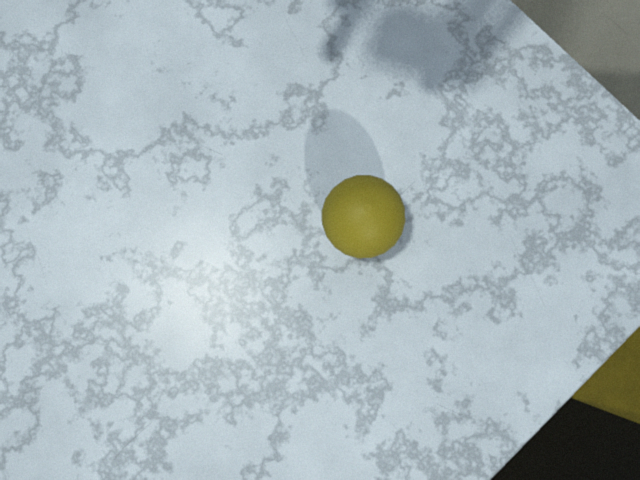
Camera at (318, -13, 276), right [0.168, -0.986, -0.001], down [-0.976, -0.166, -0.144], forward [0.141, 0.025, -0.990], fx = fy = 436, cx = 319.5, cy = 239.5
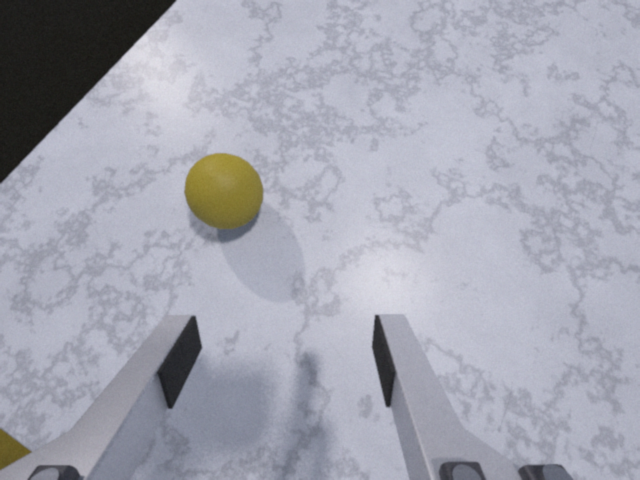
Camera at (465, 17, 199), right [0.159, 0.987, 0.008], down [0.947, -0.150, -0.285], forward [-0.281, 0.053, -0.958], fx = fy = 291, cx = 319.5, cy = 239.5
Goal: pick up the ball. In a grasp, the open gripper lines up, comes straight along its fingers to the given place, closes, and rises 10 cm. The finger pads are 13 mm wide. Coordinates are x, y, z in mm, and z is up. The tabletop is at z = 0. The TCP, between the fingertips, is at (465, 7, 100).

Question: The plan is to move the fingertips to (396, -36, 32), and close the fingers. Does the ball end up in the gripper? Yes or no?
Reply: No

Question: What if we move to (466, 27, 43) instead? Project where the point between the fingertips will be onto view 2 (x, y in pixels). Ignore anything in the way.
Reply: (336, 325)

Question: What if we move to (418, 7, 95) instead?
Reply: (272, 206)

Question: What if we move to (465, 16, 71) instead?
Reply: (316, 327)

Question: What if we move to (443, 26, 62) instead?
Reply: (329, 275)

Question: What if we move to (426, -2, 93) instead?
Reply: (254, 229)

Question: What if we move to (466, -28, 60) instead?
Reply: (220, 345)

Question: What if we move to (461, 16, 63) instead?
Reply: (314, 317)

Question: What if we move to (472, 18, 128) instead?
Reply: (326, 356)
